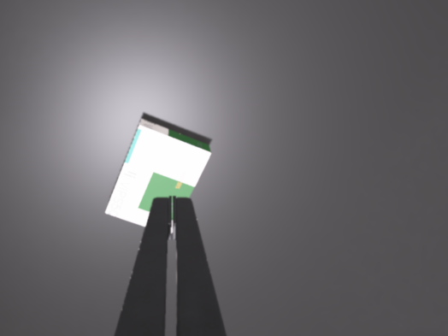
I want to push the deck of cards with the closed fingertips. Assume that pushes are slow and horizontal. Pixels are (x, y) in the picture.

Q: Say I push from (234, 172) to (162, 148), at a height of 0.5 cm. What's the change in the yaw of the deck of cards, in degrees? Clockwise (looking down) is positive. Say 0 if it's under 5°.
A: -36

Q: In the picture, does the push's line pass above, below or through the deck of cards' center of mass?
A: Above it

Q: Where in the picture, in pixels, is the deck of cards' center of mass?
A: (156, 179)

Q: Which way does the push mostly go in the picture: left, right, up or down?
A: left
